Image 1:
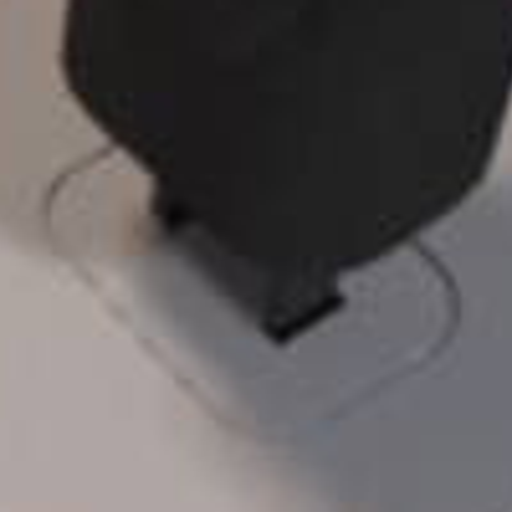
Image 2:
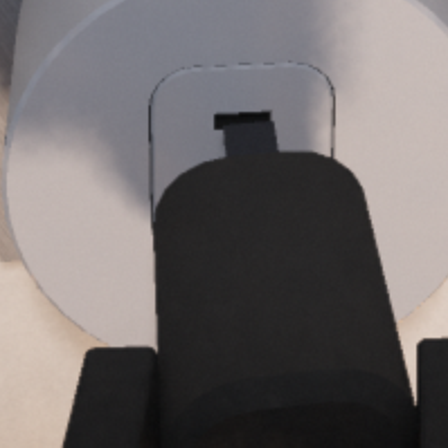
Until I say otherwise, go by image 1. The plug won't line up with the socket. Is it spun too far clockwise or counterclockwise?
It's spun 3° too far counterclockwise.

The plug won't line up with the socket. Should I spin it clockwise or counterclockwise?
Spin it 3° clockwise.

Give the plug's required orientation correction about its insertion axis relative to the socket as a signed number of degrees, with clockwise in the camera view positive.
3°

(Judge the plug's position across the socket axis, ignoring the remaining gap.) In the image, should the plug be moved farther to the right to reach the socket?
Yes

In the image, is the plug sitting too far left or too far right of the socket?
Left
